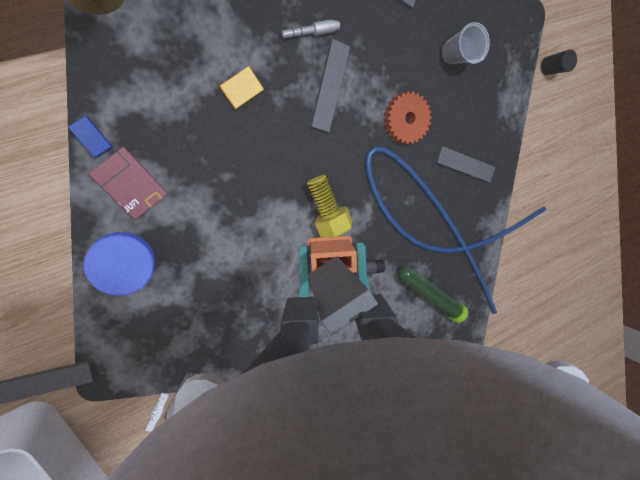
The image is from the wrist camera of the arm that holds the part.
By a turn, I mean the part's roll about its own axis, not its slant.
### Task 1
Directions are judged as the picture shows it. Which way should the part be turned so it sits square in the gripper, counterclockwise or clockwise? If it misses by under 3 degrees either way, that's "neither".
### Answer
Clockwise

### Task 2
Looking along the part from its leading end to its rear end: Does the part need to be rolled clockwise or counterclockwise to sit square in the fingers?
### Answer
Counterclockwise

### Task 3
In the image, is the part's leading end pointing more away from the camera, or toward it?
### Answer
Away

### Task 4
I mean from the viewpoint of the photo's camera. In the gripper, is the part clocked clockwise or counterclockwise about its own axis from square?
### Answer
Counterclockwise

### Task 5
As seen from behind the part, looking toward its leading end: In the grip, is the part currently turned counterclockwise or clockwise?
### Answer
Counterclockwise
